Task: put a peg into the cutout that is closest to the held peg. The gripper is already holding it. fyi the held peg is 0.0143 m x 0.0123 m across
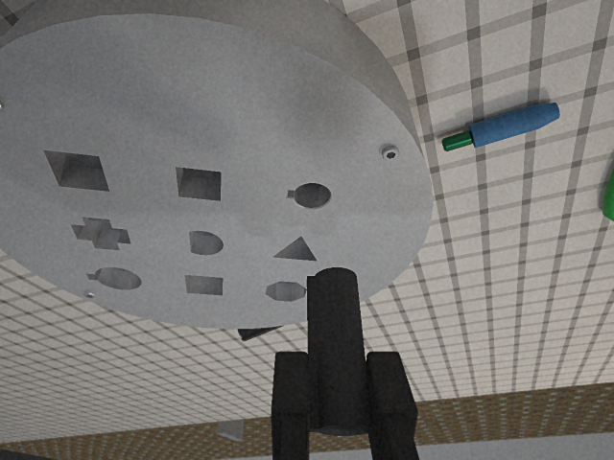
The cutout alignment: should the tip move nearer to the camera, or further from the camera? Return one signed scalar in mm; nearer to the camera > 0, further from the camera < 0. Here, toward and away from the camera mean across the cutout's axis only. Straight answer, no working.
-1.2
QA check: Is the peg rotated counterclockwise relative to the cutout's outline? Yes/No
Yes
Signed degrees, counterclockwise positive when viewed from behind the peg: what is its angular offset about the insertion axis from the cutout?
+9
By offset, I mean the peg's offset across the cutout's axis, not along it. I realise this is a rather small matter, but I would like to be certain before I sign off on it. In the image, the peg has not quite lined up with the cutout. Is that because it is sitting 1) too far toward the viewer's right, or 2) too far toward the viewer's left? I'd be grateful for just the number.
1
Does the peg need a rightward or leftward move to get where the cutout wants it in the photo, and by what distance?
Leftward, 6.0 mm
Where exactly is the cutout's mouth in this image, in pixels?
[311, 196]
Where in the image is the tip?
[335, 278]
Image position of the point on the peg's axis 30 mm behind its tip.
[342, 387]
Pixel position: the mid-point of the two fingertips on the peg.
[336, 378]
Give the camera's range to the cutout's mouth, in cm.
13.7 cm
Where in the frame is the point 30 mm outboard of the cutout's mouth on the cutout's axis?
[314, 272]
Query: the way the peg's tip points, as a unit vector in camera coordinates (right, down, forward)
[0.00, -0.78, 0.63]
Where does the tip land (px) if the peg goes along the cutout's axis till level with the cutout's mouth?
[329, 193]
